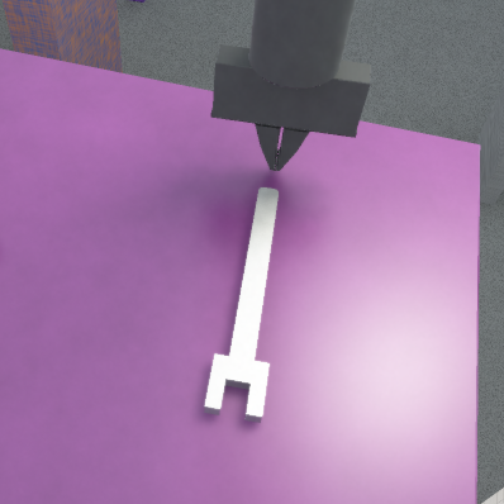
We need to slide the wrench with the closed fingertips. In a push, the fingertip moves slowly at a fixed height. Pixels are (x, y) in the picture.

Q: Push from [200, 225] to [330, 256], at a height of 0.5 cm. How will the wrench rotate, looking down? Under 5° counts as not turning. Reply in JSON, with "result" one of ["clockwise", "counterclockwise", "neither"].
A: {"result": "clockwise"}
